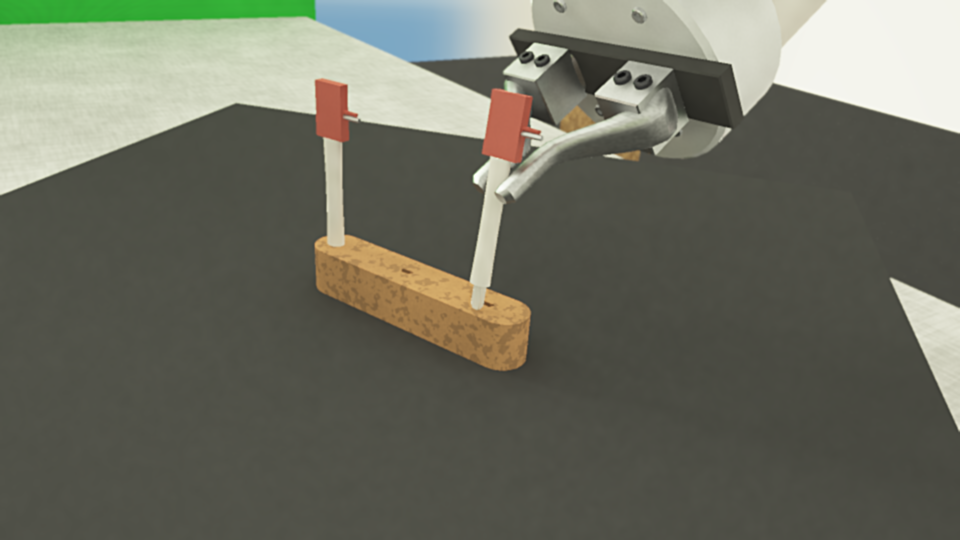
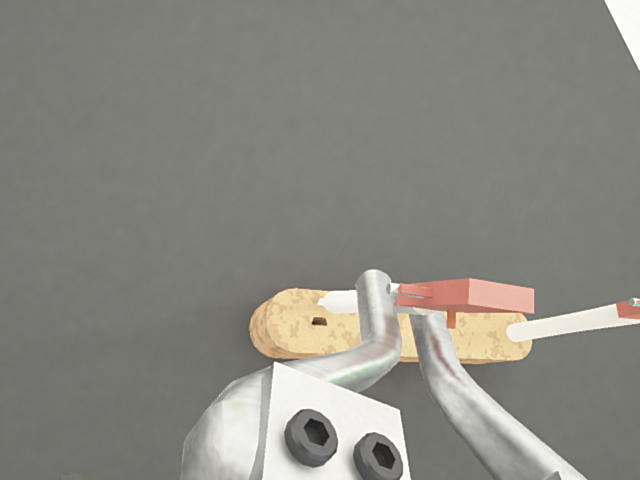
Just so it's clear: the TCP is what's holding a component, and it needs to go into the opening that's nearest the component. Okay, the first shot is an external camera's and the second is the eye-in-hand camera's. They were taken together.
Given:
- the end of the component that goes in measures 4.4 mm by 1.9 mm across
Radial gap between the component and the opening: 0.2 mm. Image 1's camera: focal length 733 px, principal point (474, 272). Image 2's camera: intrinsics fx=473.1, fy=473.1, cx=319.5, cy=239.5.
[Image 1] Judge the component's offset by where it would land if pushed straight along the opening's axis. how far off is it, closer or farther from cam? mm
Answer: closer, 3.9 mm

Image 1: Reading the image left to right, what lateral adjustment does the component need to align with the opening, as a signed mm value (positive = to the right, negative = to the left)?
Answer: +3.6 mm

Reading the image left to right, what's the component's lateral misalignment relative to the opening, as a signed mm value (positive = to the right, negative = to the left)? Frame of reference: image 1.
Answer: -3.6 mm

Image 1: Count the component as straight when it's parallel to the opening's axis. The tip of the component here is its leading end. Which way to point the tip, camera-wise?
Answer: Away from the camera.

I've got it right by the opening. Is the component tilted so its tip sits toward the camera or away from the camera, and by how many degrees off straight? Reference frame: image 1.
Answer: Tip toward the camera, 8°

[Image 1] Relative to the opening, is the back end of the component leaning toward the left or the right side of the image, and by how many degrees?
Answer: Toward the right side, 5 degrees

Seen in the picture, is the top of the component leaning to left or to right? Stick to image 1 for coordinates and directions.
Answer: right

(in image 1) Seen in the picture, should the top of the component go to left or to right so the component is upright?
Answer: left
